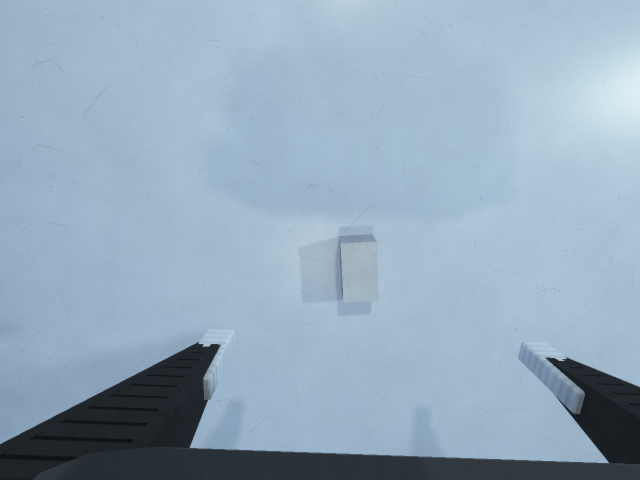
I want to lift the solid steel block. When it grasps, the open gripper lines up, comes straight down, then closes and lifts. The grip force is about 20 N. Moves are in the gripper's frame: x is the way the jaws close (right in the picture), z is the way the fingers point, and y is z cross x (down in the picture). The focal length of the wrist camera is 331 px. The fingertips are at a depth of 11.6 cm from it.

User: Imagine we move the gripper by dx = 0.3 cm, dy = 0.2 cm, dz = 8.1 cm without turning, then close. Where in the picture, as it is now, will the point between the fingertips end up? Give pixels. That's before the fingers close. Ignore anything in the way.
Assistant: (359, 273)

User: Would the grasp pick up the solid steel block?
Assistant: No.

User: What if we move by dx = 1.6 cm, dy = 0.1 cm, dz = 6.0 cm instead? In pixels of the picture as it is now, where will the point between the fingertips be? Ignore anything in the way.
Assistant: (388, 286)

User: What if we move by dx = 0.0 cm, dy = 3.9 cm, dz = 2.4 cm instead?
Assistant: (360, 393)
